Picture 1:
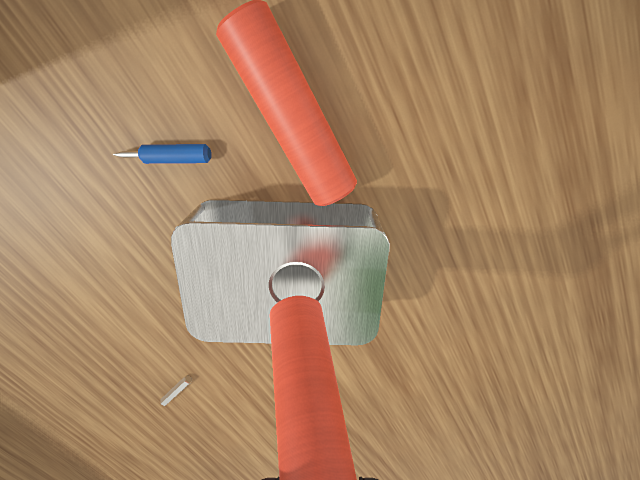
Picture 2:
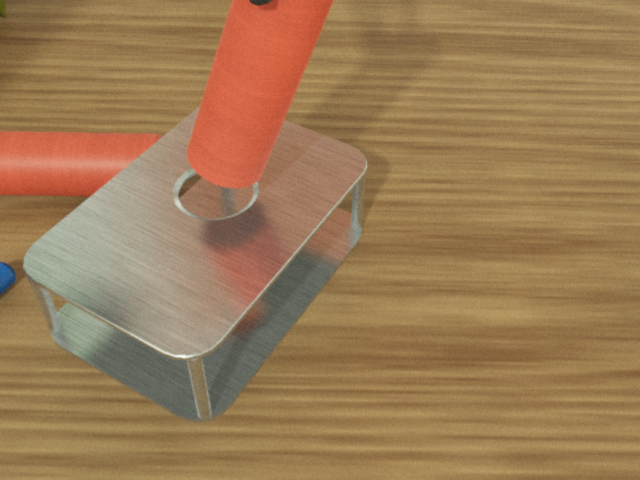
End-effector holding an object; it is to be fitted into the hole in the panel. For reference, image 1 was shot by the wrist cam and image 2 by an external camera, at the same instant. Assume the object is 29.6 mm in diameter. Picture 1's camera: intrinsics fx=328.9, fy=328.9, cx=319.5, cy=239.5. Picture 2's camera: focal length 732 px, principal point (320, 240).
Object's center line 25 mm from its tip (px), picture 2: (242, 113)

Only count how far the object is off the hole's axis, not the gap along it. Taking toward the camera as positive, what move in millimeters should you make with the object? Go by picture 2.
-3.1 mm

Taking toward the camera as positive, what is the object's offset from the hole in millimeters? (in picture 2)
3.1 mm
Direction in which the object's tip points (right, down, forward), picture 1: [-0.16, -0.66, 0.73]
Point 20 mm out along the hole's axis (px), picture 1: (294, 306)
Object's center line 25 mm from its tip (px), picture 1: (300, 349)
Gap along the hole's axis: 15.7 mm
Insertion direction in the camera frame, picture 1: [0.00, -0.42, 0.91]
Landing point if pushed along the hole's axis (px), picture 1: (297, 294)
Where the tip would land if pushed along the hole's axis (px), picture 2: (227, 194)
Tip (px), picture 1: (295, 309)
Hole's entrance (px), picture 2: (215, 190)
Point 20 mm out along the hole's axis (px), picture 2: (211, 150)
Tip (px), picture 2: (224, 163)

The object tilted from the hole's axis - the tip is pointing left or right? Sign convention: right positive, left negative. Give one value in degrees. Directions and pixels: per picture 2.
-19

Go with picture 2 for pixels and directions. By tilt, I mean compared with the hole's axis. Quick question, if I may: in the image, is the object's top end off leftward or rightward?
It is off 19° rightward.
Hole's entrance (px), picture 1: (296, 286)

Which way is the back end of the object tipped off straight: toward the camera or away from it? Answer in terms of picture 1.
The back end is tipped away from the camera.

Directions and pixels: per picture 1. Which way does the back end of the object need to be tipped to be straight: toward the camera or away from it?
The back end needs to be tipped toward the camera.
